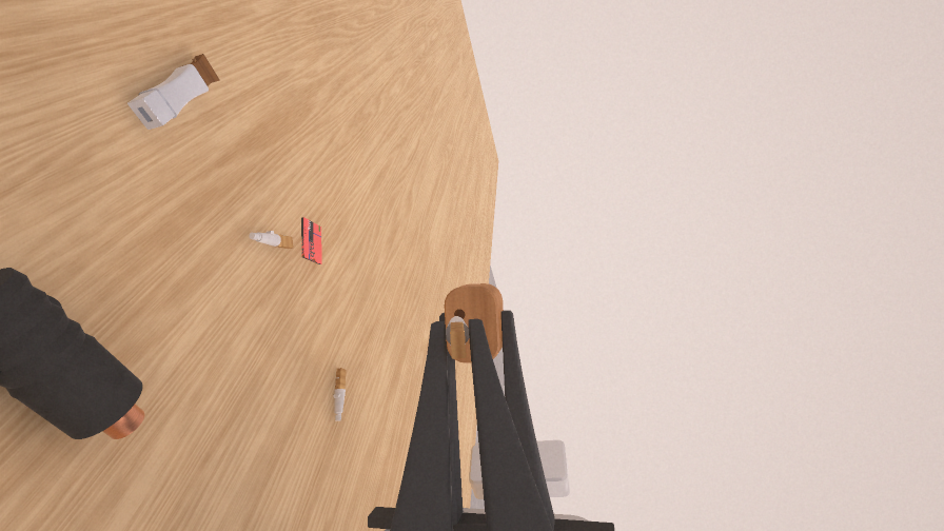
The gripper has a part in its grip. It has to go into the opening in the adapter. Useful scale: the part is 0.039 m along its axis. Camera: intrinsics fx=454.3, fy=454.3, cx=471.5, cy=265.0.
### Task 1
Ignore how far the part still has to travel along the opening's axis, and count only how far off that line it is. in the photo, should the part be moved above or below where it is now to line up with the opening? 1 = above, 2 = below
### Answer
2
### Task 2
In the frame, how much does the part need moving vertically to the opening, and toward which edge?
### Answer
1 mm, toward the bottom edge
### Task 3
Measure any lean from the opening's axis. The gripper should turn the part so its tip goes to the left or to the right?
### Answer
So the tip goes to the right.
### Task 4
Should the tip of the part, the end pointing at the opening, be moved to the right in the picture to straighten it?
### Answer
Yes
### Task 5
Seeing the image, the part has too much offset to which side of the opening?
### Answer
The right
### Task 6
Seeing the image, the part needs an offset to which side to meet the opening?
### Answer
The left
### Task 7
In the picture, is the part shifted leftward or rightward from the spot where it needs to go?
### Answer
It's shifted rightward.
